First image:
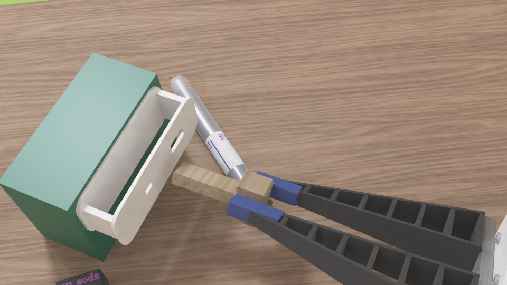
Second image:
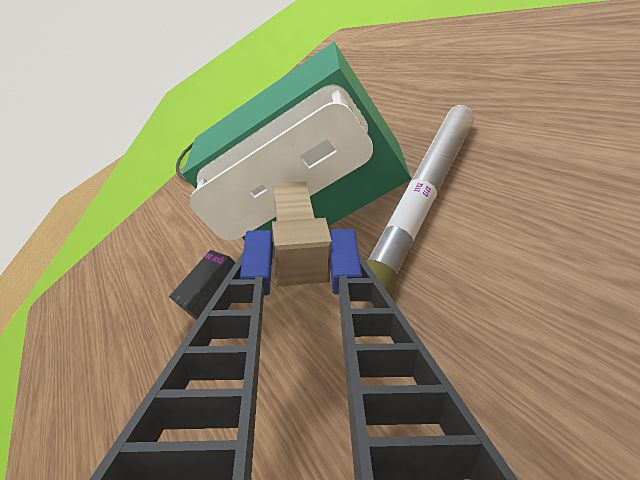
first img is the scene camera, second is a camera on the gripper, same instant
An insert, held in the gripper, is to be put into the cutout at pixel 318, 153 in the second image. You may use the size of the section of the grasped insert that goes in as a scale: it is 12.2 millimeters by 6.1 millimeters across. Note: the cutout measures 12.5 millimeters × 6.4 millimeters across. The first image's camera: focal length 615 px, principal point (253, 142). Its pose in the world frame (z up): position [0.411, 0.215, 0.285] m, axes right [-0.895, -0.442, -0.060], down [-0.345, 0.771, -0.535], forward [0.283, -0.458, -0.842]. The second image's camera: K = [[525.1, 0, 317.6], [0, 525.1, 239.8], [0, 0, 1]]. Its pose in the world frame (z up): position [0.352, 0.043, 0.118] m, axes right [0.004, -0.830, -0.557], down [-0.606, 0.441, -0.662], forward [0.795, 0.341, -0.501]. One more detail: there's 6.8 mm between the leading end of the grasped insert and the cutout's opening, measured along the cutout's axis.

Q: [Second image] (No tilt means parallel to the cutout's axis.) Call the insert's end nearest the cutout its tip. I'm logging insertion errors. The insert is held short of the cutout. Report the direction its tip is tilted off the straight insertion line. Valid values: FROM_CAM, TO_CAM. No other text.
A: TO_CAM
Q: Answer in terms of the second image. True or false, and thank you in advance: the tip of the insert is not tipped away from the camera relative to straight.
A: True
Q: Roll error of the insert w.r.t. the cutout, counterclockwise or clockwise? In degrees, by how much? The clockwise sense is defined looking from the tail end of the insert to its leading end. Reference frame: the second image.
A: Clockwise, 35°
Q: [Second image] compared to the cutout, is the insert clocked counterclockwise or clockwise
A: clockwise
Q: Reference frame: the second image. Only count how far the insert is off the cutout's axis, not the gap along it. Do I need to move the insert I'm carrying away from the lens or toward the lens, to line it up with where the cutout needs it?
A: I need to move it toward the lens.
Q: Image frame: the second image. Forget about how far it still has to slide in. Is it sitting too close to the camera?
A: No
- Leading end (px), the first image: (176, 171)
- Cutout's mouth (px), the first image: (177, 139)
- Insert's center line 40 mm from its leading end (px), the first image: (257, 200)
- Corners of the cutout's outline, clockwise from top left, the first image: (182, 125), (184, 132), (172, 153), (170, 146)
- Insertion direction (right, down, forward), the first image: [-0.91, -0.31, 0.26]
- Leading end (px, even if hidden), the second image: (289, 188)
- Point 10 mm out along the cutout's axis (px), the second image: (319, 166)
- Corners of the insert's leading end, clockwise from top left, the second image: (275, 184), (303, 182), (303, 192), (275, 193)
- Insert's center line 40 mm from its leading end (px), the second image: (302, 258)
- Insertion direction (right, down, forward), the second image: [-0.03, -0.59, 0.81]
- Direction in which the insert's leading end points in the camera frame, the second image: [-0.14, -0.63, 0.77]
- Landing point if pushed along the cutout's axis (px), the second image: (289, 179)
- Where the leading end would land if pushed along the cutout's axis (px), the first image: (164, 167)
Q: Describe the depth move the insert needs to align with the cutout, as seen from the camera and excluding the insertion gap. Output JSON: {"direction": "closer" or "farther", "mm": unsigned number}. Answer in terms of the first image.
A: {"direction": "farther", "mm": 4}
